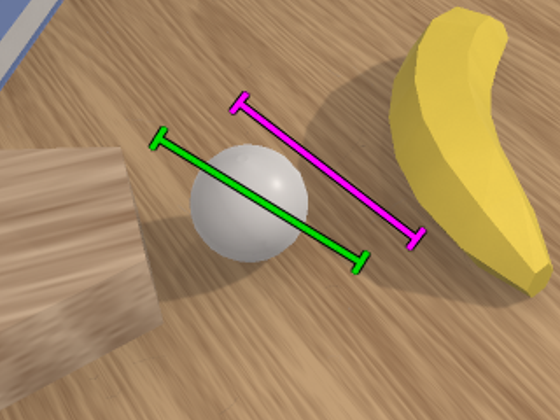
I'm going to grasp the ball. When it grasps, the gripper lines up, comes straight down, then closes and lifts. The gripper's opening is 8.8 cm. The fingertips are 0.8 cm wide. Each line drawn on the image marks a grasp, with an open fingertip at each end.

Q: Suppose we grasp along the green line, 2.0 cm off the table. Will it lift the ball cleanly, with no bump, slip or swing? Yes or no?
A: Yes
